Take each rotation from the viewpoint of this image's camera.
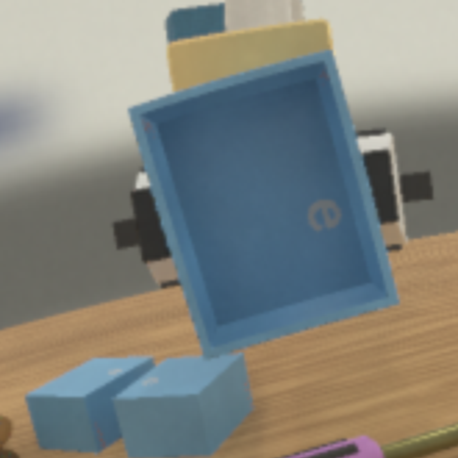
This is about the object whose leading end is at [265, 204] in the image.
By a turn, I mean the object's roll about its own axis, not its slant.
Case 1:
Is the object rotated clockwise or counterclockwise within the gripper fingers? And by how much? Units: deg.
Counterclockwise, 7.0 degrees
